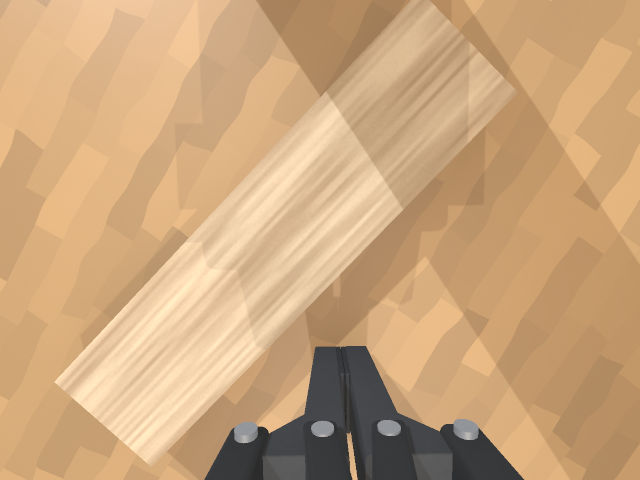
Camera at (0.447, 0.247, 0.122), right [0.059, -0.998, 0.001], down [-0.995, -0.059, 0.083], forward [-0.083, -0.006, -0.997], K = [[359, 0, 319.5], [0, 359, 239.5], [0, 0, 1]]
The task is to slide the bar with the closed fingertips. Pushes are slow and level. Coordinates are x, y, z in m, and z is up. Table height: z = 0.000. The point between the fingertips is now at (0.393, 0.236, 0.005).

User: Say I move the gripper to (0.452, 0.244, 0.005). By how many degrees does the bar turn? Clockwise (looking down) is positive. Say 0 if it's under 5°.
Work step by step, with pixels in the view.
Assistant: The push goes from (341, 371) to (328, 193).
In the view, it goes mostly up.
The center of mass is at (281, 239).
The push's line passes right of the center of mass.
Pushing up, right of the center of mass, turns it counterclockwise.
Answer: -17
